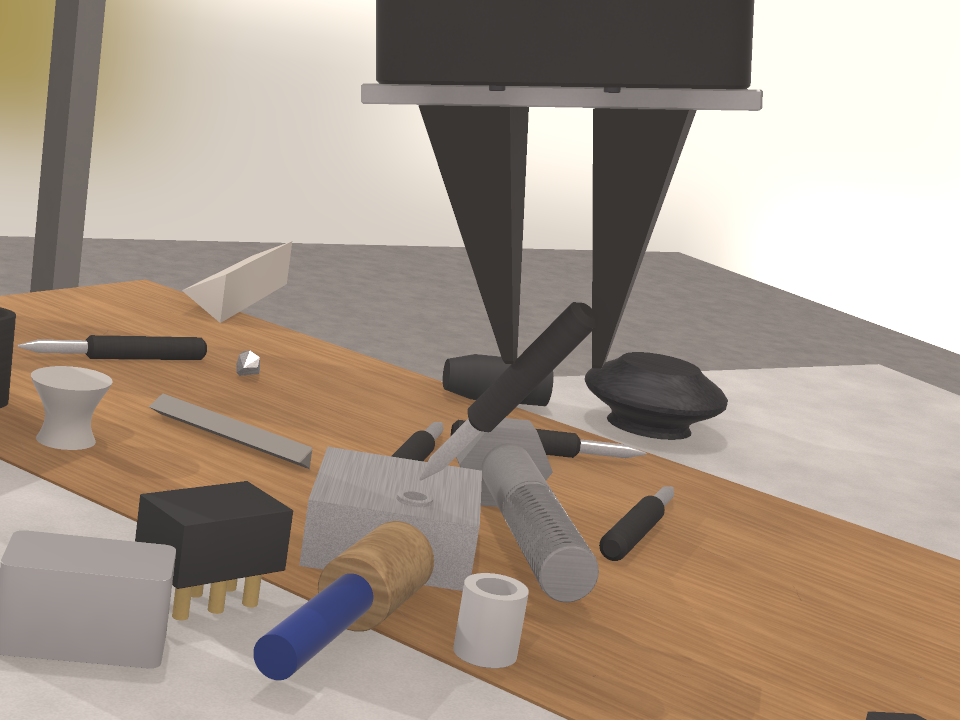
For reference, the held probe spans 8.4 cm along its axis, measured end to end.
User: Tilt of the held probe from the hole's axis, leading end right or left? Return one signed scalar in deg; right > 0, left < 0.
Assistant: -30
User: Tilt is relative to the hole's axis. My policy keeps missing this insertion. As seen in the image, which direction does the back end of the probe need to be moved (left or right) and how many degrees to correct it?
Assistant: Left, 30 degrees
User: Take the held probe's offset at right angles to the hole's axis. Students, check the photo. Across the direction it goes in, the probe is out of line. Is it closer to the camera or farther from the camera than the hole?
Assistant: Closer
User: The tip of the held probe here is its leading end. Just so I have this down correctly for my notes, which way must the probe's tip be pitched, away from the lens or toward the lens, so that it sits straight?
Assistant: Toward
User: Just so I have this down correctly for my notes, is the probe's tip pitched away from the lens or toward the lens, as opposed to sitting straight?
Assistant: Away
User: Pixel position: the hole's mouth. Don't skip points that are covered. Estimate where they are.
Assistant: (415, 496)
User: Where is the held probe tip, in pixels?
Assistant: (420, 479)
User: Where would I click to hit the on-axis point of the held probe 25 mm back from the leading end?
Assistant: (467, 432)
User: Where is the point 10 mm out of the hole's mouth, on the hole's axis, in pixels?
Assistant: (419, 467)
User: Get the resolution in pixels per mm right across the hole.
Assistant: 3.1
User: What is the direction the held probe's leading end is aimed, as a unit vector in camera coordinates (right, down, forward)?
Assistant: [-0.62, 0.64, 0.45]
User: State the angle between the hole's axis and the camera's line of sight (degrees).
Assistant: 70
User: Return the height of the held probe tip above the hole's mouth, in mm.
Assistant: 6.6
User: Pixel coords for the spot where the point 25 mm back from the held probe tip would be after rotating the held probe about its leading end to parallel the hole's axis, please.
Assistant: (431, 406)
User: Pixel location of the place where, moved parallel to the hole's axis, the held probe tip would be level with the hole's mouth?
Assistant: (417, 498)
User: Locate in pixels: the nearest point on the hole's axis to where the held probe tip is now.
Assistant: (418, 477)
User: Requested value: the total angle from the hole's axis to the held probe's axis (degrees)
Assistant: 35
